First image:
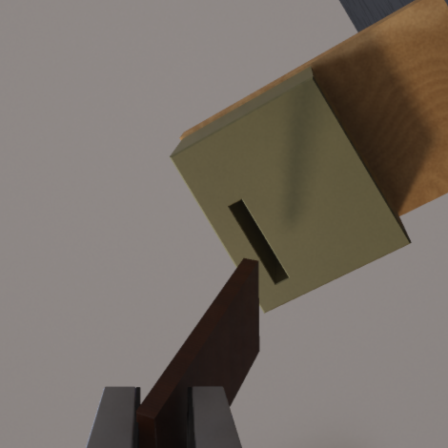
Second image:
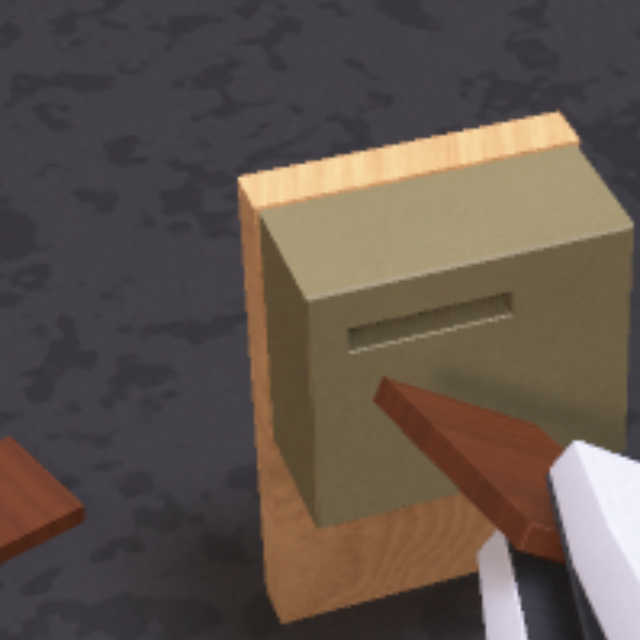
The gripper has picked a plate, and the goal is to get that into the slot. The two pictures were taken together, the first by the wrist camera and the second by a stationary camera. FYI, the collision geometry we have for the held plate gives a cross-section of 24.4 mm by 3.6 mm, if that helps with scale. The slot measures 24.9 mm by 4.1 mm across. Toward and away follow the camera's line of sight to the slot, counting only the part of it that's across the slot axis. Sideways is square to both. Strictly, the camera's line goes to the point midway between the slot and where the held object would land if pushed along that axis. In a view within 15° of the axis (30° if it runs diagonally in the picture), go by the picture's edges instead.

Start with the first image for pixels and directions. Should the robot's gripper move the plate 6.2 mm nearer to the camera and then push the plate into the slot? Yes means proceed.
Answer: No. Swing the plate's rear end 15° to the right and 10° nearer to the camera, pivoting on its tip. Twist it 31° anticlockwise, as seen from its rear end. Then make that move, and push it straight in.
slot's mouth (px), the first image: [258, 242]
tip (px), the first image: [252, 304]
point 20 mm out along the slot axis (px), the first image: [254, 272]
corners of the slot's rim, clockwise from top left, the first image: [228, 206], [241, 199], [289, 277], [275, 284]
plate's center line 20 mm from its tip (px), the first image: [221, 355]
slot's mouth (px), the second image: [431, 322]
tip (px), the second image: [455, 412]
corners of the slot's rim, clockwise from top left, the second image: [348, 329], [511, 292], [511, 314], [349, 352]
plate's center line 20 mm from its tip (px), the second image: [509, 463]
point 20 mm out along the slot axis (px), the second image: [479, 404]
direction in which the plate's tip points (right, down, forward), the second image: [-0.41, -0.27, 0.87]
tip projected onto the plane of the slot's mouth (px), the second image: [396, 310]
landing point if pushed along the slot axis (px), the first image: [257, 263]
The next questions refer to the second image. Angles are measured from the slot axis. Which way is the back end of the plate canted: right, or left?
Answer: It's canted right.
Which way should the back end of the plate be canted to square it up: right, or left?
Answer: It should be canted left.
